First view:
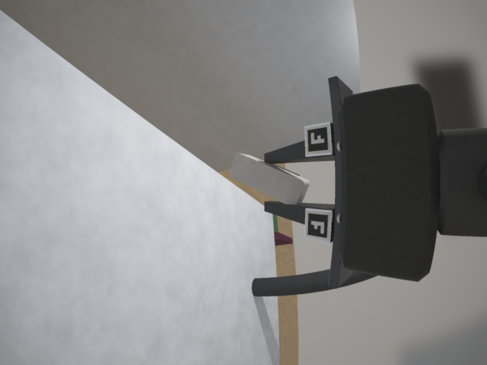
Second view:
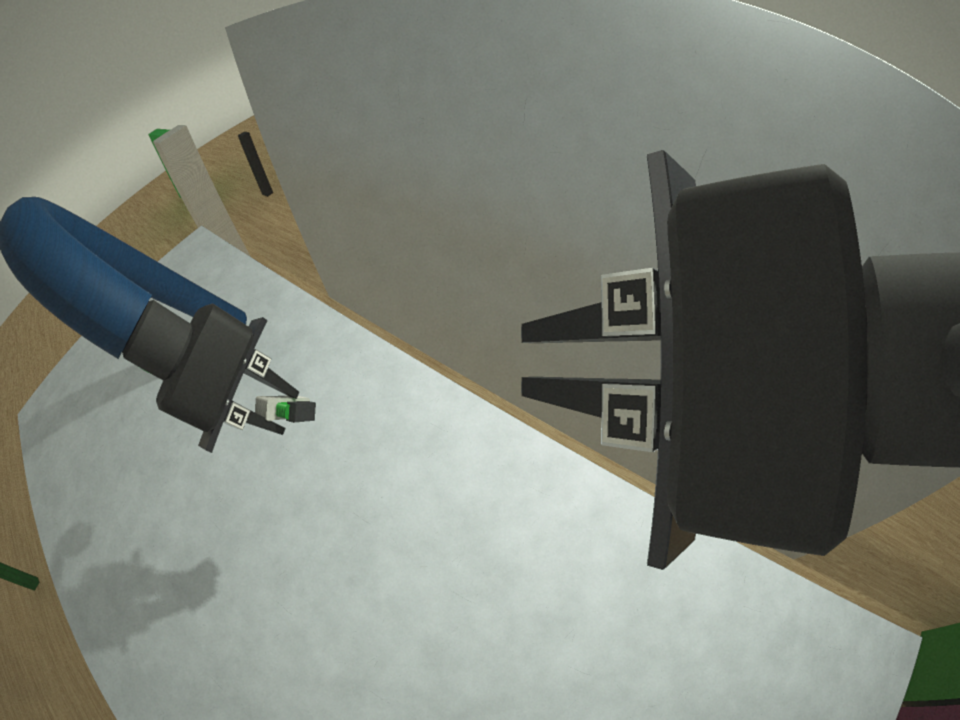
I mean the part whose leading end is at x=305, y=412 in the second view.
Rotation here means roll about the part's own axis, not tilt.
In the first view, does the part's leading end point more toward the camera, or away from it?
away

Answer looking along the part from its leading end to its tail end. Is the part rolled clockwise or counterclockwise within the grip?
counterclockwise

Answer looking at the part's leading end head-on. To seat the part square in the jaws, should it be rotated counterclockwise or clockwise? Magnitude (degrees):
clockwise, 23.3 degrees

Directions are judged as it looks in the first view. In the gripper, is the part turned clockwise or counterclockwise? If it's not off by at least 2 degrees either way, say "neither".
clockwise
